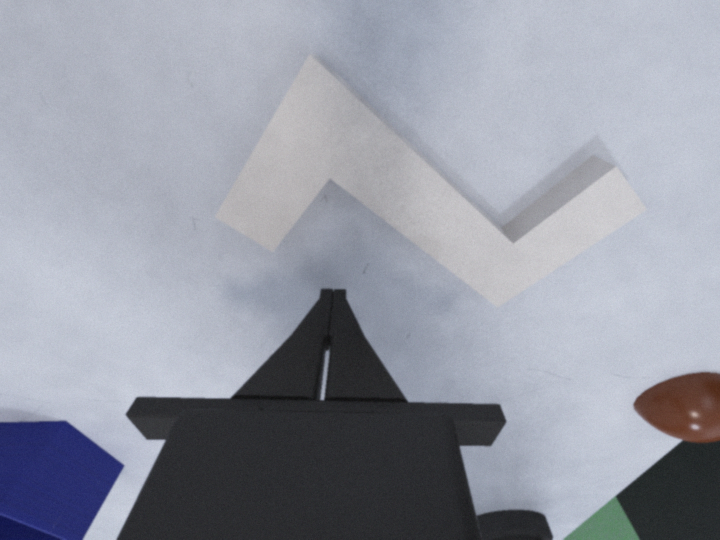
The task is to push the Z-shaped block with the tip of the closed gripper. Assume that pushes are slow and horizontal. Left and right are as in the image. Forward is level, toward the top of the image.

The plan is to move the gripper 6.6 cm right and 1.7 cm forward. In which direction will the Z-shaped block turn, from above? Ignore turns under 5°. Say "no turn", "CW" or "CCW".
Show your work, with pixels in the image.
The push goes from (334, 296) to (494, 265).
In the image, it goes mostly right.
The center of mass is at (424, 205).
The push's line passes below the center of mass.
Pushing right, below the center of mass, turns it counterclockwise.
Answer: CCW

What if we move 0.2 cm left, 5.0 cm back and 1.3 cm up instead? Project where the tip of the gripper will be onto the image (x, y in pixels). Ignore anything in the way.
(332, 387)

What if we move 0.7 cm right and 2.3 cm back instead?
(351, 331)
